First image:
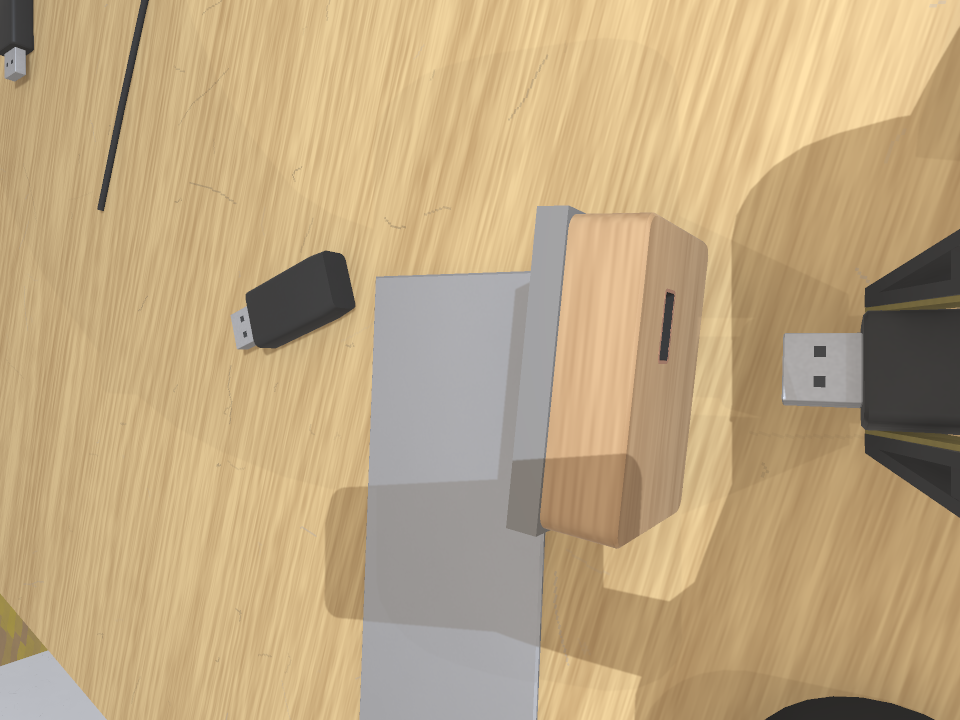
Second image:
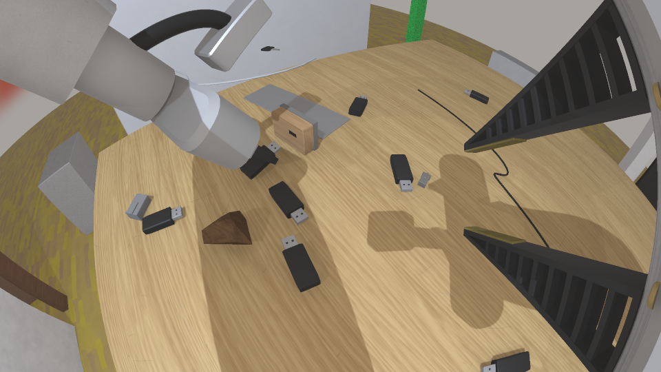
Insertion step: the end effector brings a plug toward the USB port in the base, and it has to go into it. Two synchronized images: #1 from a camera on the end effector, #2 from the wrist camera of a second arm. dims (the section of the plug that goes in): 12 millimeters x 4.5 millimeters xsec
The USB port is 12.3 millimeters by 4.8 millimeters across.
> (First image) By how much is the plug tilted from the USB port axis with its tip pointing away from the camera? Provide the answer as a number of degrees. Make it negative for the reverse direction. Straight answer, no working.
-6.4
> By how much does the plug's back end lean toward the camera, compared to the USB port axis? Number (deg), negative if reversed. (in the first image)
-6.4
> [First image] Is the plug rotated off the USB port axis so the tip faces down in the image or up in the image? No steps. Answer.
Down
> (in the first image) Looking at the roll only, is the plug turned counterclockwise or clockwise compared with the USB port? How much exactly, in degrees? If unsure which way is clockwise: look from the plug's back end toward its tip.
Clockwise, 15.9 deg
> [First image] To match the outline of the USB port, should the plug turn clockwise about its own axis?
No
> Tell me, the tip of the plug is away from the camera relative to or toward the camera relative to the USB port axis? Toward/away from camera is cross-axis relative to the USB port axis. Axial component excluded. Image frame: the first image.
Away
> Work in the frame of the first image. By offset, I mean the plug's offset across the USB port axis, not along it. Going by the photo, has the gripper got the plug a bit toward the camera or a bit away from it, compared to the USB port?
A bit away from the camera, 7.2 mm.
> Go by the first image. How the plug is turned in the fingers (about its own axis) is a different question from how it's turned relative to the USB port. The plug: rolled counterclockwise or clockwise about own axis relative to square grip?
Clockwise
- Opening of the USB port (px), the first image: [666, 326]
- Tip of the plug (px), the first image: [782, 369]
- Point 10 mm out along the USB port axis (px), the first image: [723, 331]
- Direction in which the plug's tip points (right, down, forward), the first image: [-0.89, -0.01, 0.46]
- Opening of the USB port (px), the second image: [292, 133]
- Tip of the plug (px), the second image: [277, 144]
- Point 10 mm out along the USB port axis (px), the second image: [285, 138]
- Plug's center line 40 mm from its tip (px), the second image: [251, 167]
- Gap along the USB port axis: 18.9 mm
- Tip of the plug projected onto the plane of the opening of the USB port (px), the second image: [290, 136]
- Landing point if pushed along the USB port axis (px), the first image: [675, 357]
